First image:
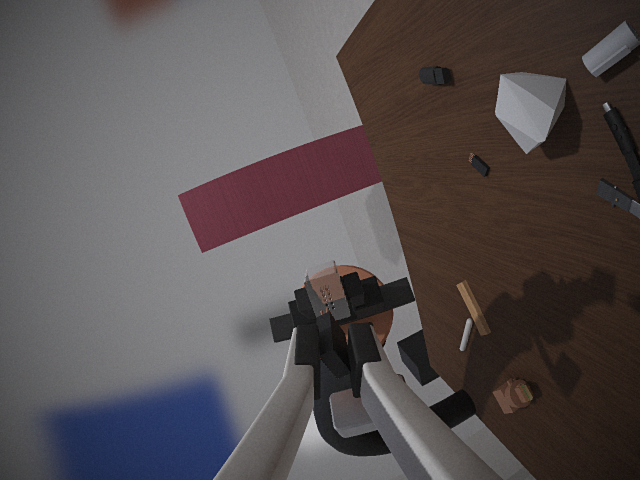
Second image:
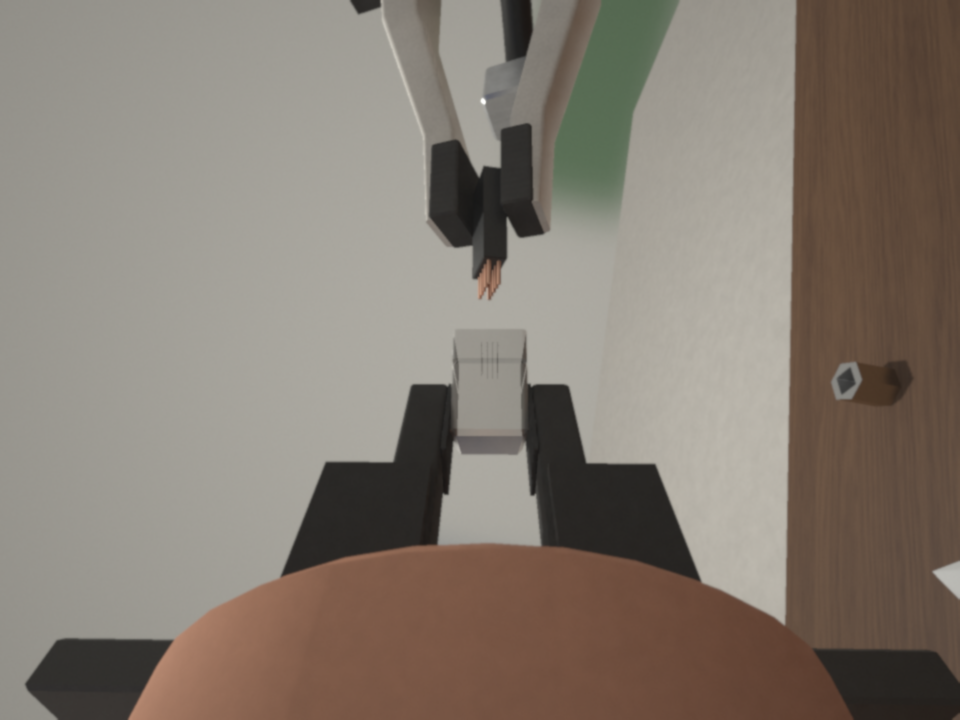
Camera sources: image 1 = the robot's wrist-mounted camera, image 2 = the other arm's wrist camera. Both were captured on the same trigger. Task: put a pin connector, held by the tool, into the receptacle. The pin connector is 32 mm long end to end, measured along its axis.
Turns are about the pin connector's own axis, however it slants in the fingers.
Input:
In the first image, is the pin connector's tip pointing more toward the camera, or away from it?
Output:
away
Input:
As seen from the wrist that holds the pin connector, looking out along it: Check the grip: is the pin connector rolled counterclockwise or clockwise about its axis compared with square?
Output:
counterclockwise
